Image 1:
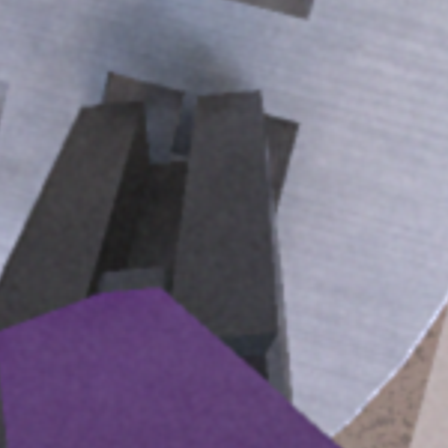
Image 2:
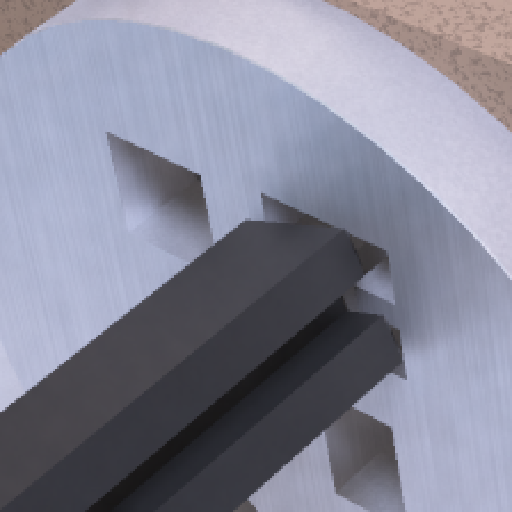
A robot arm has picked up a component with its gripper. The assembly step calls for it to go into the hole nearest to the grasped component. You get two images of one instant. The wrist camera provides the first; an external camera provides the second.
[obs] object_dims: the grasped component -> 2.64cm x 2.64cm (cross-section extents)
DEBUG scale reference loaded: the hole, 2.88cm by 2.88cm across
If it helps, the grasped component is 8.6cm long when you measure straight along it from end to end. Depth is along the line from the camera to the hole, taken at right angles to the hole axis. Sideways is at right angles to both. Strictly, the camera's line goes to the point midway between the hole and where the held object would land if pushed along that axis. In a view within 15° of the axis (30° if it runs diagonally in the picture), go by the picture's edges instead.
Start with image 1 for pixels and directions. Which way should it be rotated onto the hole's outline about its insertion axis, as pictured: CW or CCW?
CW

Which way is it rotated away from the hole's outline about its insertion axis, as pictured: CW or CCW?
CCW

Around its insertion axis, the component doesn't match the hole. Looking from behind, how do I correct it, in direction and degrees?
Clockwise by 21°

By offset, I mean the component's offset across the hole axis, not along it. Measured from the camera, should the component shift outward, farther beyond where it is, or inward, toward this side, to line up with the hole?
Outward
